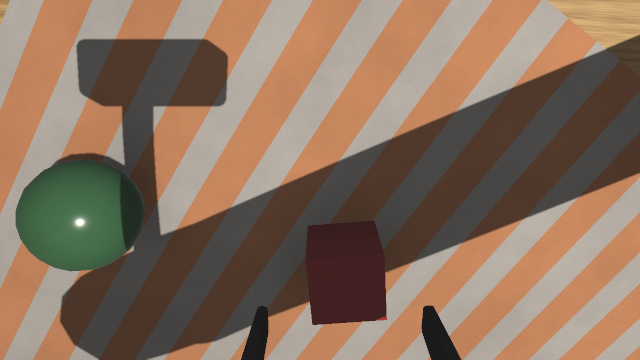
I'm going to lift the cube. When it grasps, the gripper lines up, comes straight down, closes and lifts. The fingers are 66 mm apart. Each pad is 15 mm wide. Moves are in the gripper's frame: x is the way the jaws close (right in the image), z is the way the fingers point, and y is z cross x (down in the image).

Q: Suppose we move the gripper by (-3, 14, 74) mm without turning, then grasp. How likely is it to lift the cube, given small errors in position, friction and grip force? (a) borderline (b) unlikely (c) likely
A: c

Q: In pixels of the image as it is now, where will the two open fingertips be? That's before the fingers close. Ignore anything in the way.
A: (279, 258) and (387, 257)

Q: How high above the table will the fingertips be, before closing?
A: 9 mm

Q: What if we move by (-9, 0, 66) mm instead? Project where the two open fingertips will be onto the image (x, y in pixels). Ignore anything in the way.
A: (266, 245) and (379, 244)

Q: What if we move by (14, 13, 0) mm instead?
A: (301, 342) and (452, 342)

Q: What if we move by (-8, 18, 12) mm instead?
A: (255, 333) and (395, 332)

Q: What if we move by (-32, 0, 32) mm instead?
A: (213, 277) and (344, 276)

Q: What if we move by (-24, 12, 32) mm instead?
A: (230, 297) and (358, 296)

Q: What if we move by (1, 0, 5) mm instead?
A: (270, 311) and (421, 310)

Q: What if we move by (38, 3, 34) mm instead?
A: (350, 279) and (480, 278)

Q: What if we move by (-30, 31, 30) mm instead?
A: (220, 330) and (346, 329)
